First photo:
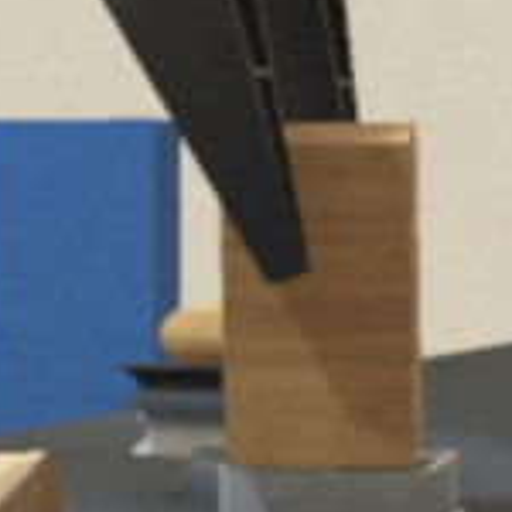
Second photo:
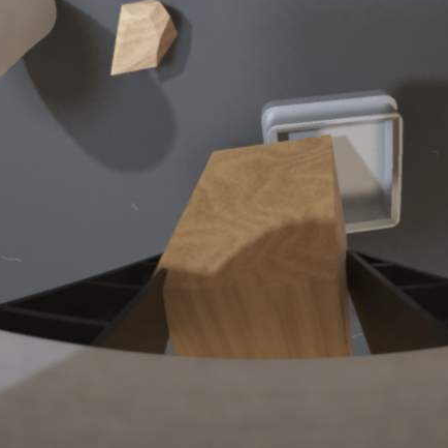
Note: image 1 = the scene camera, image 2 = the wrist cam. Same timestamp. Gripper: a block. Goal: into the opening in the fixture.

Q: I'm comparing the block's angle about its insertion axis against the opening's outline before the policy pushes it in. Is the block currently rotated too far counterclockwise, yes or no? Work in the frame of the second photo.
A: Yes.

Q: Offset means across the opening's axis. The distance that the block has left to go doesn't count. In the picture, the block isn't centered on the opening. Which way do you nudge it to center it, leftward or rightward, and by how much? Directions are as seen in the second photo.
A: Rightward, 22 mm

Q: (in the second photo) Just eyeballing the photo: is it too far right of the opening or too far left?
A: It's too far left.

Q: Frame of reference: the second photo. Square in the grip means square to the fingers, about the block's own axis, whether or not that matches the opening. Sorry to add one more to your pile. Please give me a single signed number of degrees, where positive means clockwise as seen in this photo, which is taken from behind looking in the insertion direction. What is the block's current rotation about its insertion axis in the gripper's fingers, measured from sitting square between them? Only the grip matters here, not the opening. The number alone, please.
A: -13

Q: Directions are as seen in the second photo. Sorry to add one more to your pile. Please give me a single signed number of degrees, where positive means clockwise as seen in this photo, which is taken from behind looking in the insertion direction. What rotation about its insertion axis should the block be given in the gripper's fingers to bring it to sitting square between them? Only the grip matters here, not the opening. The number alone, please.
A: 13

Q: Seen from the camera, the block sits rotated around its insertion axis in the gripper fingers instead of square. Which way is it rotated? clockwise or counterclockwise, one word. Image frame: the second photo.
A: counterclockwise

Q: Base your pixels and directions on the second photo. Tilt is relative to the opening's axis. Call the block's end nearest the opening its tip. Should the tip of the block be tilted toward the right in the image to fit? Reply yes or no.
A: no

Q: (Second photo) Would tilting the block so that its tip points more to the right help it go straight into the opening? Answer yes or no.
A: no

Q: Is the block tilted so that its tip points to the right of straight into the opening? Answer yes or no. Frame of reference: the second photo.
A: yes
